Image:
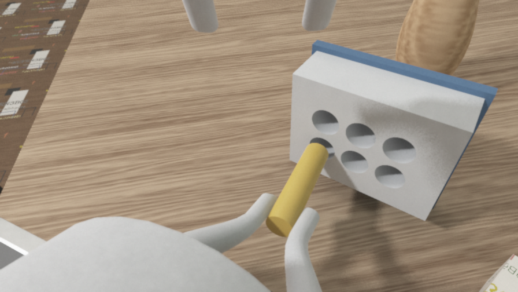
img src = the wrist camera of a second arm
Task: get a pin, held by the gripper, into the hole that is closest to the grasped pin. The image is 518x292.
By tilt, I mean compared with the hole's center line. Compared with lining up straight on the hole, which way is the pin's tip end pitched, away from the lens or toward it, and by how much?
Away from the lens, 8.0°
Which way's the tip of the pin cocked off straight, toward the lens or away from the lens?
Away
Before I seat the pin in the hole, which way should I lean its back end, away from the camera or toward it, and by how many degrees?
Away from the camera, by 8.0 degrees.
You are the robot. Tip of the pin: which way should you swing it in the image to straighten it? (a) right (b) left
a
